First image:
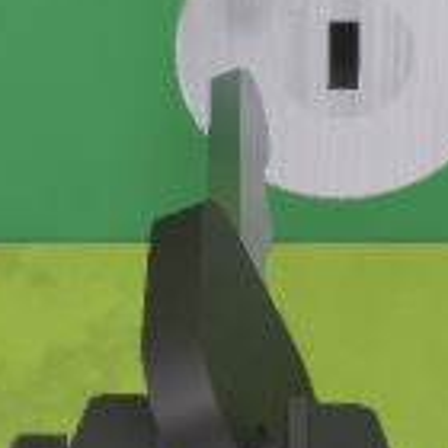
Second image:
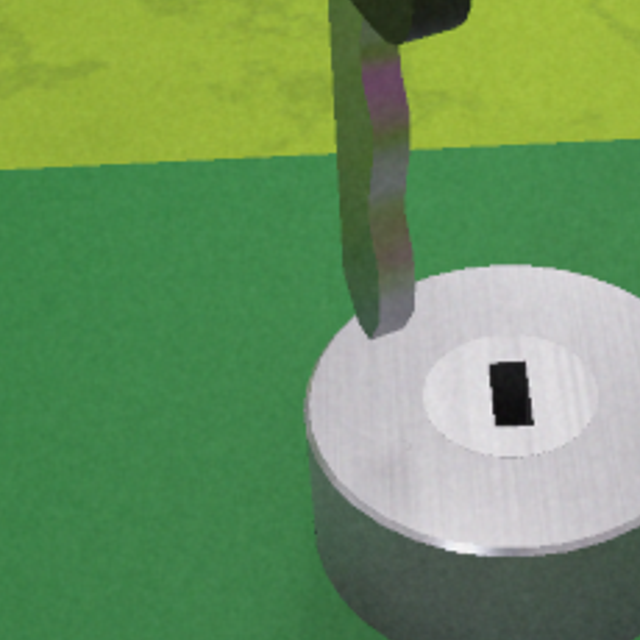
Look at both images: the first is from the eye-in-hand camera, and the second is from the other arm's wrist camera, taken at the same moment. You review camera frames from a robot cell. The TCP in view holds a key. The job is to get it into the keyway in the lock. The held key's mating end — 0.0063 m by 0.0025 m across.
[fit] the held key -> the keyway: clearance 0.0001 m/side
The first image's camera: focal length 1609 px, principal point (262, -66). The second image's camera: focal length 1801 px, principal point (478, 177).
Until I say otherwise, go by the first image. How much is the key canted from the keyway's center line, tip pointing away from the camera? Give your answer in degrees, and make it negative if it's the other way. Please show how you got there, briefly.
If it were straight, the key would be seen about 27° from end-on
It's seen about 30° from end-on
Its rear end leans 30 - 27 = 3° farther from the camera, so its tip points closer to the camera
=> -3

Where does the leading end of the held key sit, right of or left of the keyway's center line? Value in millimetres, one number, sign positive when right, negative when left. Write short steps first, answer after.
Tip at (240, 85), keyway at (343, 54)
Gap along the axis ≈ 6.7 mm
Pushed straight in, it lands at (241, 50)
Its miss has a component of 101.9 px left
Scale that way ≈ 11.59 px/mm
Offset = 101.9 / 11.59 = 8.8 mm
=> -8.8

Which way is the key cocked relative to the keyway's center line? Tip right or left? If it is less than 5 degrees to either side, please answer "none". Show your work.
Tip at (240, 85)
30 mm back along its center line: (241, 313)
If it were straight, that would be at (235, 293)
The difference has a component of 4.5 px right
At about 15.34 px/mm, that's 4.5 / 15.34 = 0.3 mm
Its rear end leans asin(0.3 / 30) = 1° that way, so its tip points left
=> none

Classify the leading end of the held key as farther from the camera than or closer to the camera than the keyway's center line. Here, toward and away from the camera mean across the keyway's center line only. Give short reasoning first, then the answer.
The first image: tip at (240, 85), keyway at (343, 54)
The second image: tip at (380, 325), keyway at (510, 394)
Let g be the gap along the axis, d the offset away from the first image's camera, and s the offset to the right in the first image
s ≈ -8.8 mm
In the first image it looks 1.6 mm out along the axis: 0.43 g + 0.9 d + 0.07 s = 1.6
In the second image it looks 4.6 mm out along the axis: 0.72 g - 0.69 d + 0.09 s = 4.6
Solving: g = 6.8 mm, d = -0.8 mm
=> Closer

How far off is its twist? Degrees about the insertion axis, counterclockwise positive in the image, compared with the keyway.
+23

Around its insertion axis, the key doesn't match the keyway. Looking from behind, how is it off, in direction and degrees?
Counter-clockwise by 23°
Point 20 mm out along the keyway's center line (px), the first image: (356, 170)
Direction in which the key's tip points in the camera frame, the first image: [-0.01, -0.41, 0.91]
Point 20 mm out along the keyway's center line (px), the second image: (511, 165)
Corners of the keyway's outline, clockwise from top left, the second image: (487, 363), (525, 361), (534, 426), (494, 428)
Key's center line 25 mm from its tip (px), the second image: (369, 23)
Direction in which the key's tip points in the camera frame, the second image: [-0.01, 0.77, 0.64]
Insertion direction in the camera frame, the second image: [0.01, 0.80, 0.60]
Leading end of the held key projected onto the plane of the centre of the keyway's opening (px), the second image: (384, 397)
